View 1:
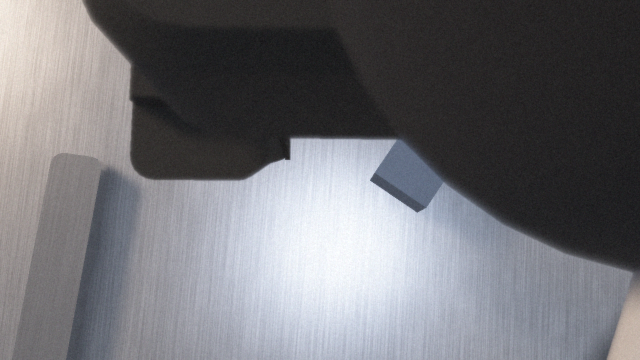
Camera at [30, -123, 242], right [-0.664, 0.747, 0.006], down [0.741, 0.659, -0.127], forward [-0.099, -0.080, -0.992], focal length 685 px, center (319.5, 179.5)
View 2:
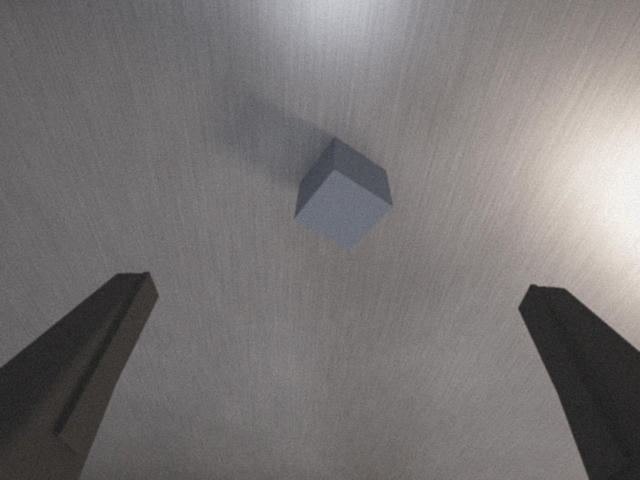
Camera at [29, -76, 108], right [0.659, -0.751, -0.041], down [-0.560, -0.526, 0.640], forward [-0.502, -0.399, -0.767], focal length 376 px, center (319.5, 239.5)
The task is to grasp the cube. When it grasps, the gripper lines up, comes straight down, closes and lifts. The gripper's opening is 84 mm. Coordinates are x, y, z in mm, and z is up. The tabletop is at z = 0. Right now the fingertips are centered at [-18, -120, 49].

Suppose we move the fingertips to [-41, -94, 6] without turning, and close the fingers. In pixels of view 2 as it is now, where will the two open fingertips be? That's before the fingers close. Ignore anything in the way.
[102, 182] and [363, 189]

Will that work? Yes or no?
No

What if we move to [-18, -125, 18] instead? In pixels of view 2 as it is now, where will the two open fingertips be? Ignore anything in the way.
[212, 215] and [493, 223]
